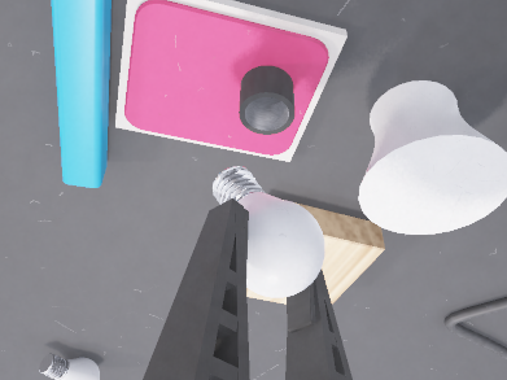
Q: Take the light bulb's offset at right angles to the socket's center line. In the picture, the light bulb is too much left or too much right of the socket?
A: Too much left
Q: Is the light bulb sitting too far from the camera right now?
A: Yes
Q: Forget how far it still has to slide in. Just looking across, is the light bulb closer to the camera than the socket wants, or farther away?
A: farther away
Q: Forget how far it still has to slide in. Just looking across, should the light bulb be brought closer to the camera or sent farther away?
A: closer
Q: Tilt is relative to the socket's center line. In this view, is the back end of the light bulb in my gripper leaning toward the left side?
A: No
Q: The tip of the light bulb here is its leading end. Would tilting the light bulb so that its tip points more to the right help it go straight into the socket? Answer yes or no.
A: yes
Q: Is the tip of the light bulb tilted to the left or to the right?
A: The tip is tilted to the left.
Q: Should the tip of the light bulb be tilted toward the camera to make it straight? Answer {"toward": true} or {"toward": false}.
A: {"toward": true}
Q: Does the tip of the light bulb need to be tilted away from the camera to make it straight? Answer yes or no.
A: no
